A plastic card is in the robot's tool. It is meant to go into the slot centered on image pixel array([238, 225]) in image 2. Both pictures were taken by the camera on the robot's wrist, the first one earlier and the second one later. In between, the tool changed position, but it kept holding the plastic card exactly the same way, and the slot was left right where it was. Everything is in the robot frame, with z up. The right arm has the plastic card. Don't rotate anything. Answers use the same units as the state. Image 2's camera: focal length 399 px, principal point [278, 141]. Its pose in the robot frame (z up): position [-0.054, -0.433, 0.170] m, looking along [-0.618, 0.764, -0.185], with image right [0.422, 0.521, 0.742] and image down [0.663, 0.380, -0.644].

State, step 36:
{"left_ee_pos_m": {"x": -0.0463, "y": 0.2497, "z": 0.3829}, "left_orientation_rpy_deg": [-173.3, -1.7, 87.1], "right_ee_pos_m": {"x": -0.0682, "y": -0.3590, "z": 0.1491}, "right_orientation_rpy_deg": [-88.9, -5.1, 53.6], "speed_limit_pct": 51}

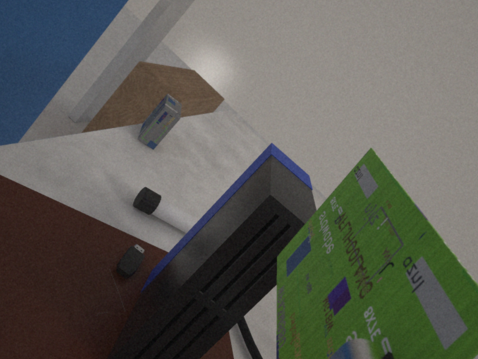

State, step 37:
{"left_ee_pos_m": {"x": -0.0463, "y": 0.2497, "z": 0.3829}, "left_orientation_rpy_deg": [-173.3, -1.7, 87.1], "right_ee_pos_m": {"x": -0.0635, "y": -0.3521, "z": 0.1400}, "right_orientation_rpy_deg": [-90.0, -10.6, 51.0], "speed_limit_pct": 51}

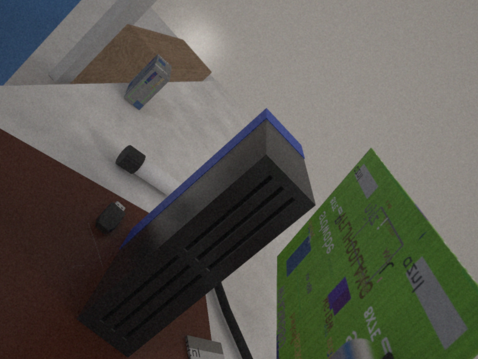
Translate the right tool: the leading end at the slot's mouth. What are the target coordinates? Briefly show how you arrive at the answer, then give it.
Now at {"x": -0.0635, "y": -0.3521, "z": 0.1400}
Move by {"x": -0.0299, "y": 0.0201, "z": -0.0440}
x: -0.0635 - 0.0299 = -0.0934
y: -0.3521 + 0.0201 = -0.3320
z: 0.1400 - 0.0440 = 0.0960
Answer: {"x": -0.0934, "y": -0.3320, "z": 0.0960}

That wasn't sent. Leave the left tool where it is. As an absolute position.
{"x": -0.0463, "y": 0.2497, "z": 0.3829}

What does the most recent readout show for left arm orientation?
[-173.3, -1.7, 87.1]
